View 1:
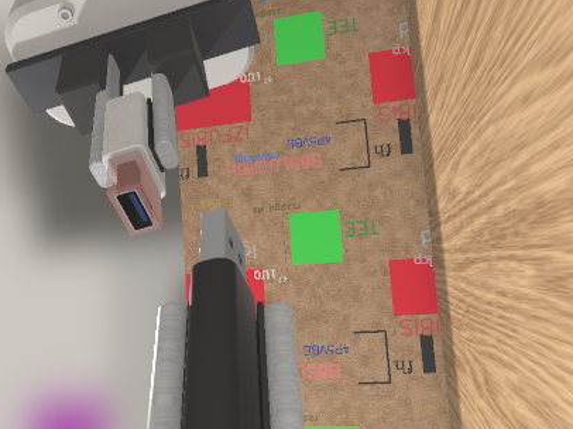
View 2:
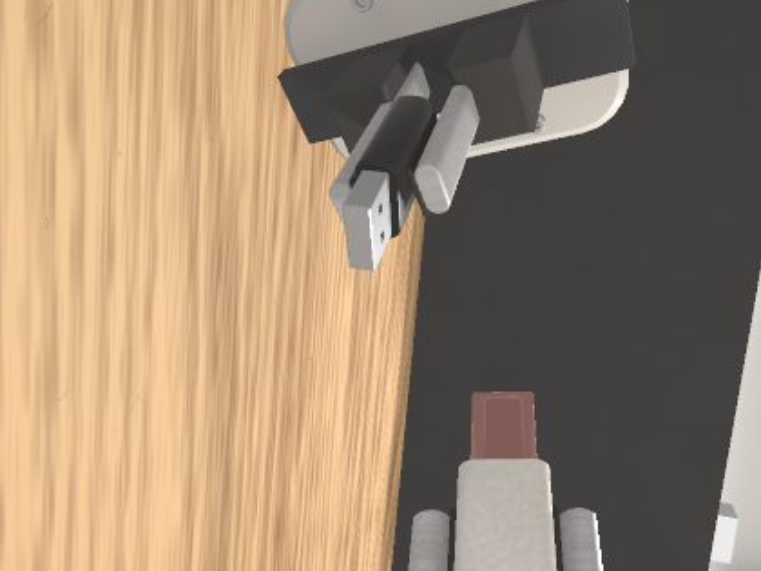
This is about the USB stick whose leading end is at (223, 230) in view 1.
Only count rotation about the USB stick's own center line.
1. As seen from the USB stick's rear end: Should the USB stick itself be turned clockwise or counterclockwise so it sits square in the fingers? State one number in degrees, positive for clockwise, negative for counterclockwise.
19
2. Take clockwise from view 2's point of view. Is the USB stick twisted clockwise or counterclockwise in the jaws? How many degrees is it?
clockwise, 19°
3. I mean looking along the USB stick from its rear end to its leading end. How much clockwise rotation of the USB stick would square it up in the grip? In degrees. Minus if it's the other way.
19
